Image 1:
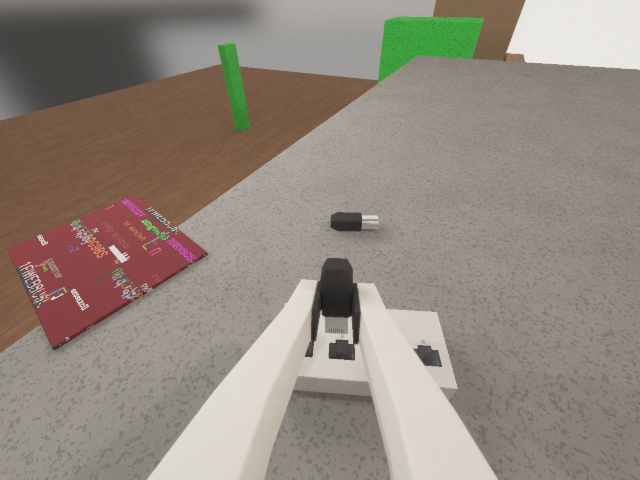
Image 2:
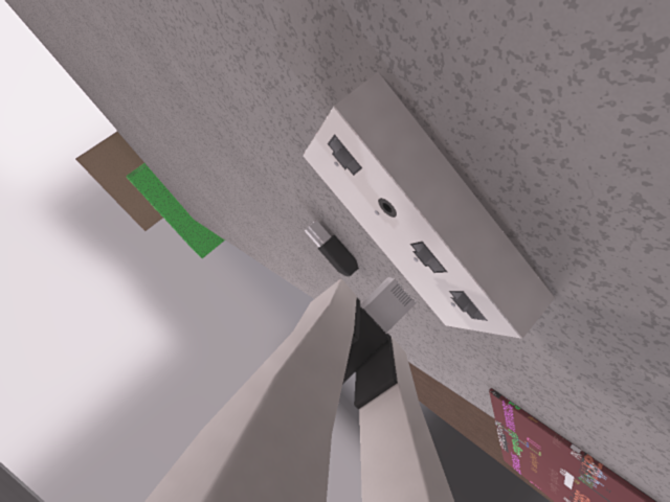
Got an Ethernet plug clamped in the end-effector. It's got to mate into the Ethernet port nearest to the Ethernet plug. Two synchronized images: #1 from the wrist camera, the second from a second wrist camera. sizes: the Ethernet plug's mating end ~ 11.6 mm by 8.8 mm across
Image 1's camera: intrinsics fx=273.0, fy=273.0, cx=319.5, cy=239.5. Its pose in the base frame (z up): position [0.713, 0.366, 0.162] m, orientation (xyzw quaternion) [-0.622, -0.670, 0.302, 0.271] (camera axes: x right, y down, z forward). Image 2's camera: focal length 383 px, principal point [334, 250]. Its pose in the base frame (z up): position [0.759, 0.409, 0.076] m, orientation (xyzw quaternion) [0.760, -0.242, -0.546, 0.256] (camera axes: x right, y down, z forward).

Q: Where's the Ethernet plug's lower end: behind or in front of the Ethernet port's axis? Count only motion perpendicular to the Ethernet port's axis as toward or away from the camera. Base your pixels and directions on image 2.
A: behind

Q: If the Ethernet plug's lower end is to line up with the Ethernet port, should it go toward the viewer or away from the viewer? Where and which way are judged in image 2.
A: toward

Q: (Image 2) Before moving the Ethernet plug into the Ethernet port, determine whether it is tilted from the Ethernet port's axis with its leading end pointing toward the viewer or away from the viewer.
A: toward

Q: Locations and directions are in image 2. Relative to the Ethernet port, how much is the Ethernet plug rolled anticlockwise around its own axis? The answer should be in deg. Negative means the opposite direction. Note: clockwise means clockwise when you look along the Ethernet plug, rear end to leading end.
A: 0
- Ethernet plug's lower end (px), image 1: [336, 328]
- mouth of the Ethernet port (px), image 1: [341, 351]
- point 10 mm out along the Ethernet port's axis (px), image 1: [342, 342]
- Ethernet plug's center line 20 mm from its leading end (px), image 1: [336, 301]
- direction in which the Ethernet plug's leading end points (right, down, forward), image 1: [0.03, 0.84, 0.54]
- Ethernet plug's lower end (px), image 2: [402, 289]
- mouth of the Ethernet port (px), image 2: [428, 257]
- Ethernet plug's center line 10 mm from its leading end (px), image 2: [382, 309]
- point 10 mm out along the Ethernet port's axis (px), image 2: [409, 277]
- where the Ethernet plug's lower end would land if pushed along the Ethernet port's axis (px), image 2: [425, 265]
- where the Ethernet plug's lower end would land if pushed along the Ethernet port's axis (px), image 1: [335, 340]

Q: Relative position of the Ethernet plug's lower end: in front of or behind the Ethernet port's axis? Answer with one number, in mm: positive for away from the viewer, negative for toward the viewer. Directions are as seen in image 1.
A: 5.9

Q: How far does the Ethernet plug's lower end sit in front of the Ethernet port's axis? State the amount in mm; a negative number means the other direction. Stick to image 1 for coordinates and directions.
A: -5.9
